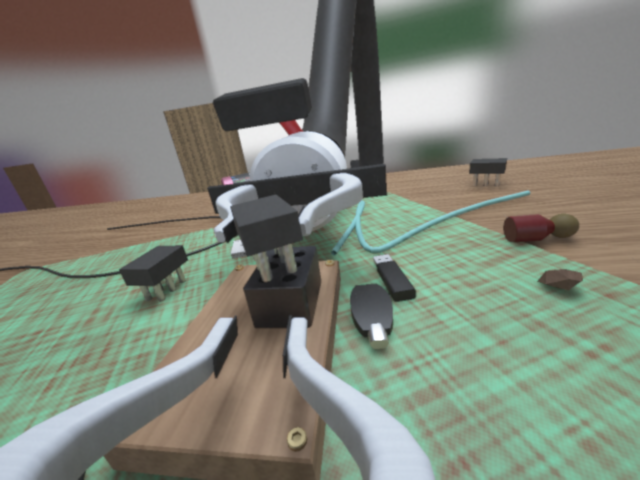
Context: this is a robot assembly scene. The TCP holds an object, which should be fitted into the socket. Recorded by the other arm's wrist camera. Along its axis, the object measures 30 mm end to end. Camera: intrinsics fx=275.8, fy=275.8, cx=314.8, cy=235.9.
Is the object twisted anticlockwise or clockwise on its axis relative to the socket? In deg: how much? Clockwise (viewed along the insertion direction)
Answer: 30° anticlockwise

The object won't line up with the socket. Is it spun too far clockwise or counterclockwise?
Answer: It's spun 30° too far counterclockwise.

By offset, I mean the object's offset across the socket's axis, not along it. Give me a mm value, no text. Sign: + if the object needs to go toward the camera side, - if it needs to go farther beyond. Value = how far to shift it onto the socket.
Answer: -2.2

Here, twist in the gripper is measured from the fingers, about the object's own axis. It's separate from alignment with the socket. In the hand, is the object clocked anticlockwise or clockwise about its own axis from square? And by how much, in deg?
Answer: 30° anticlockwise

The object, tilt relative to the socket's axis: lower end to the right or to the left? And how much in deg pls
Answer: 1° right
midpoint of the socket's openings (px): (283, 264)
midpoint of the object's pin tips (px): (273, 264)
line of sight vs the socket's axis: 62°
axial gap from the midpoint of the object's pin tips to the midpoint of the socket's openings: 2.7 mm
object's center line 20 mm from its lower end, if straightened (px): (265, 228)
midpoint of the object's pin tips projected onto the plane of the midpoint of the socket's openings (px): (274, 268)
